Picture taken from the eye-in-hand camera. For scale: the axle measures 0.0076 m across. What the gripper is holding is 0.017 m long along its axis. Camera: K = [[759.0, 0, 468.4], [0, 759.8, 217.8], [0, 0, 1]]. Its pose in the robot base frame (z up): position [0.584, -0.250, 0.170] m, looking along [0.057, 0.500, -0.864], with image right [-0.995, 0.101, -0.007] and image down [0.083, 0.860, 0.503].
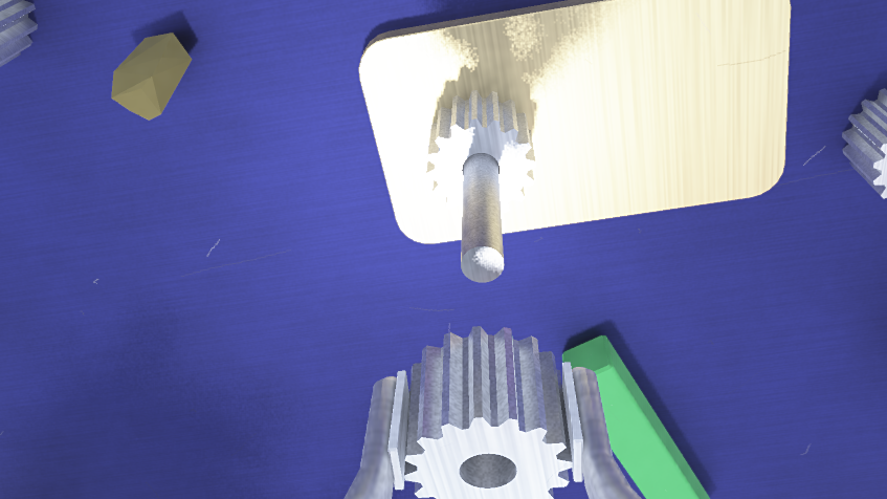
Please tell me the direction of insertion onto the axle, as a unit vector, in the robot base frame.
[0.00, 0.00, -1.00]
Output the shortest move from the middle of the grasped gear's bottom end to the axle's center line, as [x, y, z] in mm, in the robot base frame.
[-0.5, -9.2, 0.0]
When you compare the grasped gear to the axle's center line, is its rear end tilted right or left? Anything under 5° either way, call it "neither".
neither
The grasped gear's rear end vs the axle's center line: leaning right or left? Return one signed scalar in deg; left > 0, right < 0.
-1
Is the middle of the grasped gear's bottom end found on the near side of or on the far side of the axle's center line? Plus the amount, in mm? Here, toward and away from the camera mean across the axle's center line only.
far side, 9.2 mm
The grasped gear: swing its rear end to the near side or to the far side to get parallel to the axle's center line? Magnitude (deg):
near side, 7°
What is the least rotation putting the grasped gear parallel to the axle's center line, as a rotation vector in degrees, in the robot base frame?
[7, 0, 0]
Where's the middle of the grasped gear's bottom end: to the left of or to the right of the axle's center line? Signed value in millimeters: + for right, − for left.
+0.2
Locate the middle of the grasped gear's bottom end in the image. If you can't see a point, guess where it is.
[485, 379]
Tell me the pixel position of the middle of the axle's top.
[482, 264]
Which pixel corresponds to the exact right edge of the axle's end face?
[504, 264]
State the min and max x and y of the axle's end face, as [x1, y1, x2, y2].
[460, 246, 504, 282]
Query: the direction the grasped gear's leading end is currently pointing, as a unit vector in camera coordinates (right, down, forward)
[0.00, -0.60, 0.80]
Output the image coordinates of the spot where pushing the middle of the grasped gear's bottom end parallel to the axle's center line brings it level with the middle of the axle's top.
[484, 307]
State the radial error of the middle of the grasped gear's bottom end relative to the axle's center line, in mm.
9.2 mm
